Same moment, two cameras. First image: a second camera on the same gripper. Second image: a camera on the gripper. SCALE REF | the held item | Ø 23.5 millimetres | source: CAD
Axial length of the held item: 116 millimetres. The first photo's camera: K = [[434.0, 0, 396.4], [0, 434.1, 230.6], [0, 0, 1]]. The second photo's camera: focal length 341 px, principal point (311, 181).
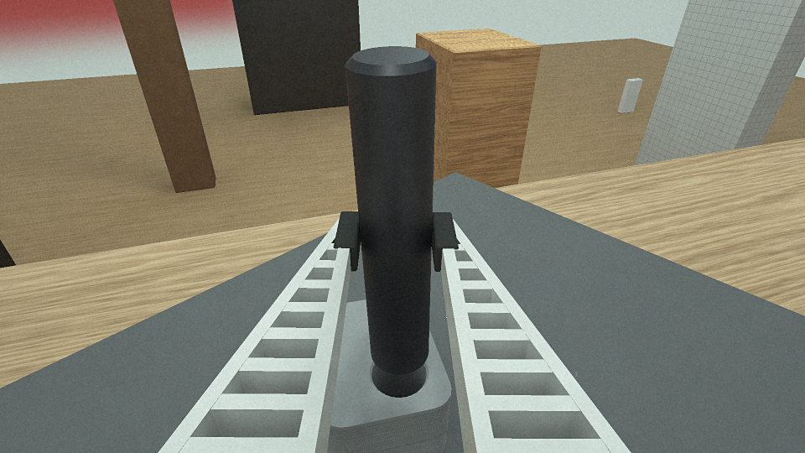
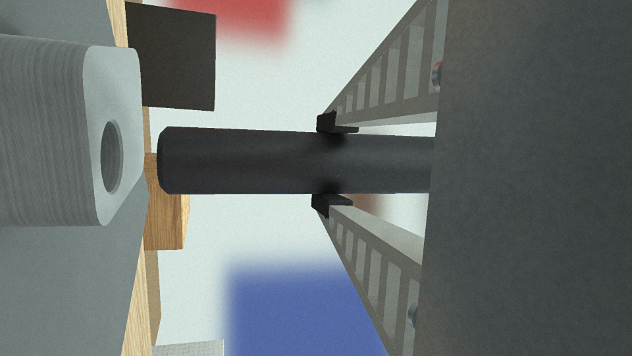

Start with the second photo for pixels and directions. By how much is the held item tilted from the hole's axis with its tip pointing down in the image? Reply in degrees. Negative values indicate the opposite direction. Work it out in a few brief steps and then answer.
Tip at (162, 160)
50 mm back along its center line: (303, 162)
If it were straight, that would be at (303, 165)
The difference has a component of 2.5 px up in the image
At about 2.63 px/mm, that's 2.5 / 2.63 = 1.0 mm
Its tail end leans asin(1.0 / 50) = 1° that way, so its tip points down in the image
So: 1

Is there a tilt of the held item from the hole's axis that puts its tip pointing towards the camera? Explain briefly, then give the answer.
Tip at (162, 160)
50 mm back along its center line: (303, 162)
If it were straight, that would be at (303, 165)
The difference has a component of 0.8 px towards the camera
At about 0.62 px/mm, that's 0.8 / 0.62 = 1.3 mm
Its tail end leans asin(1.3 / 50) = 1° that way, so its tip points away from the camera
So: No

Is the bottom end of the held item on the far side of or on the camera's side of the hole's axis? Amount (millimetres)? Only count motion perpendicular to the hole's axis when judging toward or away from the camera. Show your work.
The second photo: tip at (162, 160), hole at (113, 157)
The first photo: tip at (399, 353), hole at (399, 372)
Let g be the gap along the axis, d the offset away from the second photo's camera, and s the offset downward in the second photo
s ≈ 0.5 mm
In the second photo it looks 14.7 mm out along the axis: 0.97 g + 0.26 d = 14.7
In the first photo it looks 7.3 mm out along the axis: 0.62 g + 0.78 d - 0.05 s = 7.3
Solving: g = 16.1 mm, d = -3.4 mm
So: 3.4 mm to the camera's side
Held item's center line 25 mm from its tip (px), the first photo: (398, 309)
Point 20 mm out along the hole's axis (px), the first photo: (399, 340)
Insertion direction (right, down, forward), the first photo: [0.00, 0.83, 0.55]
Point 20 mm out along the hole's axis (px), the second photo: (175, 159)
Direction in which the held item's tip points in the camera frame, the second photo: [-0.97, 0.00, -0.23]
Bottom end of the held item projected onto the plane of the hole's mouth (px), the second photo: (110, 158)
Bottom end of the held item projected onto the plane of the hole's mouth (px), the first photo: (399, 378)

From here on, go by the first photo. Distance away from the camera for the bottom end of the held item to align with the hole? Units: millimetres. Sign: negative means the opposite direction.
3.4
